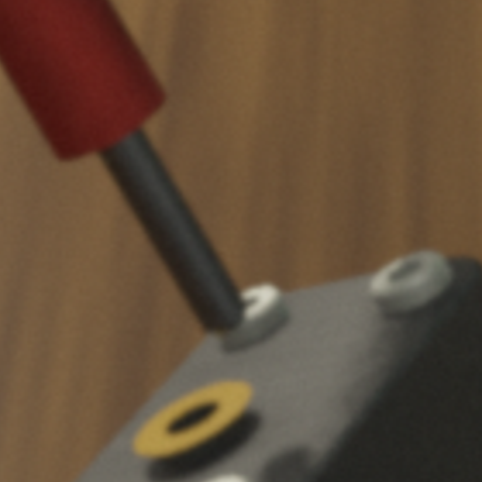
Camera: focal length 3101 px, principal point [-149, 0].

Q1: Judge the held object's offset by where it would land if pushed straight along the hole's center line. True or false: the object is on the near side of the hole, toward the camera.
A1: True
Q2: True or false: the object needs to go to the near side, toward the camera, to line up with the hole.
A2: False
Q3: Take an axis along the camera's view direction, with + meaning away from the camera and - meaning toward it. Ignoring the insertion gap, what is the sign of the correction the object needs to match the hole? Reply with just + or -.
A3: +
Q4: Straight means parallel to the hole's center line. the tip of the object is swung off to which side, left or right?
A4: right
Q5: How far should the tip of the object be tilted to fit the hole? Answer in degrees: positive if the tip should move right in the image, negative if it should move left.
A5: -2°
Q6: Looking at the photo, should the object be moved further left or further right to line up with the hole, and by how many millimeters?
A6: Further left, 6.0 mm
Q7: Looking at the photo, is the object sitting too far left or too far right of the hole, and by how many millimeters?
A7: Too far right, 6.0 mm
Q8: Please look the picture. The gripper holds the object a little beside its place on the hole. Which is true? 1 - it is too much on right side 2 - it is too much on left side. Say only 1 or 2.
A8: 1
